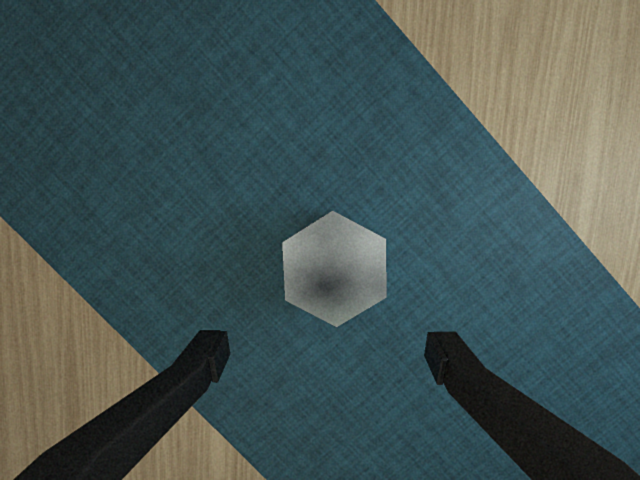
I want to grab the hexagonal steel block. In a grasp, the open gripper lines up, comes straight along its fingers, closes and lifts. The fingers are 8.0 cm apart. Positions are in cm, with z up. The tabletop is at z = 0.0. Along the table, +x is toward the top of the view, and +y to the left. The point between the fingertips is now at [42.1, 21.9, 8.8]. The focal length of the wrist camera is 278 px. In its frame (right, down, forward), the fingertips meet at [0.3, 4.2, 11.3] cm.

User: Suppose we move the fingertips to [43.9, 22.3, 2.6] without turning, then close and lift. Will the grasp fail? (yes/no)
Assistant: no

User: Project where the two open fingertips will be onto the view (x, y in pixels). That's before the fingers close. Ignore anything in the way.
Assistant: [255, 268] and [384, 268]

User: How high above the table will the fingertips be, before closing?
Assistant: 2.6 cm

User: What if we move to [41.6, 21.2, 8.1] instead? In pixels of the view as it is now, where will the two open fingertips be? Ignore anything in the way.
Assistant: [250, 346] and [434, 347]

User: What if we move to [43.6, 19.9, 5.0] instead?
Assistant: [289, 284] and [438, 284]

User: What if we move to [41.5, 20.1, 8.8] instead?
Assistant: [271, 358] and [467, 359]

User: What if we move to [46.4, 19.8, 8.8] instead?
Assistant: [277, 237] and [483, 237]

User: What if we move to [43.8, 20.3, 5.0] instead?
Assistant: [281, 279] and [431, 280]

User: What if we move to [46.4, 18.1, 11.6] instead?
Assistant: [320, 248] and [600, 248]

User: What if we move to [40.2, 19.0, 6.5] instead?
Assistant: [304, 358] and [467, 359]

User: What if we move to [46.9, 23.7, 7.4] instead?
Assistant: [196, 223] and [377, 222]
